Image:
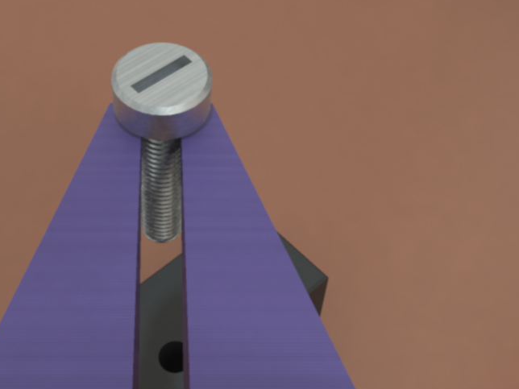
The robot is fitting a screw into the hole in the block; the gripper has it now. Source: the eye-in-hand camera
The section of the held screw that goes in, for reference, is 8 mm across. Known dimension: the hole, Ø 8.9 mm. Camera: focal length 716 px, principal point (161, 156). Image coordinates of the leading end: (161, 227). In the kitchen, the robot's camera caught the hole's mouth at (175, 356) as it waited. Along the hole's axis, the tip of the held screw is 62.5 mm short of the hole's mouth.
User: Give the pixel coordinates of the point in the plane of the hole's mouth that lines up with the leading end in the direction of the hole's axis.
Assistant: (179, 356)

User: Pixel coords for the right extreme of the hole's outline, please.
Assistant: (191, 354)

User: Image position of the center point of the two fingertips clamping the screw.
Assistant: (161, 109)

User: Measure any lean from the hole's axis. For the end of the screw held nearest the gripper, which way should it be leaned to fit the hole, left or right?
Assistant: left

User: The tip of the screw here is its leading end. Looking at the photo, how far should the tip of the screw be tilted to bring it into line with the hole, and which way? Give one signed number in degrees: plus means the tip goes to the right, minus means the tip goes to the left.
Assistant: 4°

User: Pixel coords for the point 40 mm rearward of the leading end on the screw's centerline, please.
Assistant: (161, 81)

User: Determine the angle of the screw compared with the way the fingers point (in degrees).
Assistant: 90°

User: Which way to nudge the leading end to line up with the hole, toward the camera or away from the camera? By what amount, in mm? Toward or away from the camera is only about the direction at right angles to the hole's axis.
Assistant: Away, 0.1 mm
